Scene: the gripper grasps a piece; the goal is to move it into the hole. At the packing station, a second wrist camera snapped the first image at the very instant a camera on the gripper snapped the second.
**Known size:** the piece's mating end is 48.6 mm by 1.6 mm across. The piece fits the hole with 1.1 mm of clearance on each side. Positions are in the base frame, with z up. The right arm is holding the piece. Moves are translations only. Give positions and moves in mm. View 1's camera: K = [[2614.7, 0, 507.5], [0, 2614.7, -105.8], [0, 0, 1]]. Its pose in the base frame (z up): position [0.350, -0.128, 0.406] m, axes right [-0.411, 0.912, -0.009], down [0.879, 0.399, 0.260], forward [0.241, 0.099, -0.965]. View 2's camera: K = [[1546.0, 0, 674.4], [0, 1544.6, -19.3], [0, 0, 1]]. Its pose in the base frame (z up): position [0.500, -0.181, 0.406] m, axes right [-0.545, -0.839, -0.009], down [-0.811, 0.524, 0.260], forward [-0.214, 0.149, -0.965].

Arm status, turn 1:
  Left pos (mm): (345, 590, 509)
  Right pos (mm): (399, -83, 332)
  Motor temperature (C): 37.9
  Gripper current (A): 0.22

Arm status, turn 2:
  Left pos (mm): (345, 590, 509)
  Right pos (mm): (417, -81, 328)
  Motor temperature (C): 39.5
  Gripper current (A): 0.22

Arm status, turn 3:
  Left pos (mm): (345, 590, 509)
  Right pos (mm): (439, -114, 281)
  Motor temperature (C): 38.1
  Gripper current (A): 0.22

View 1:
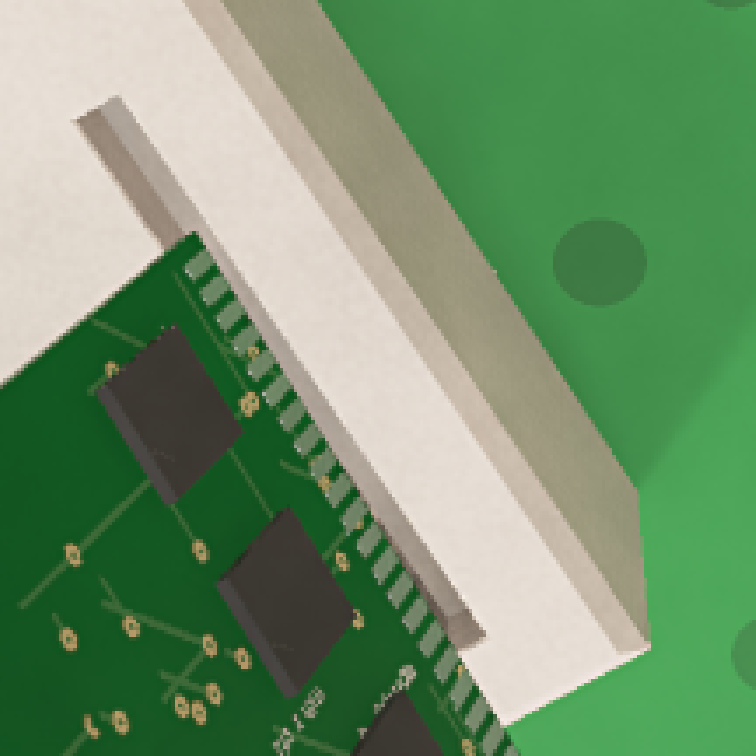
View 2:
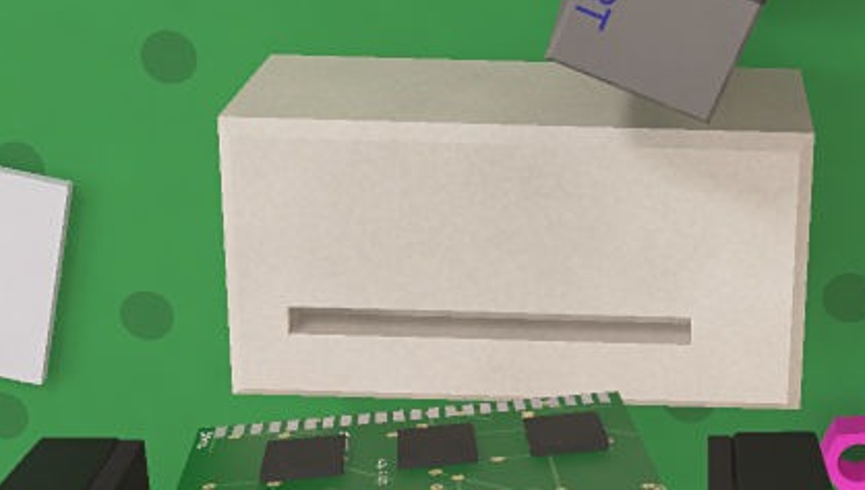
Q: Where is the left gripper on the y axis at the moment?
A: 590 mm
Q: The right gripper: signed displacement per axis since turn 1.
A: (40, -31, -51)
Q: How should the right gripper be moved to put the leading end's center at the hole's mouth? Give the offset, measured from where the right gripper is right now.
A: (-1, -8, -15)
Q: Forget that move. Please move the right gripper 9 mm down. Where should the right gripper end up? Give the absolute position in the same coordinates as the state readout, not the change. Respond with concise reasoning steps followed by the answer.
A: Now at (439, -114, 281)
Move by (0, 0, -9)
x: 439 + 0 = 439
y: -114 + 0 = -114
z: 281 - 9 = 272
=> (439, -114, 272)
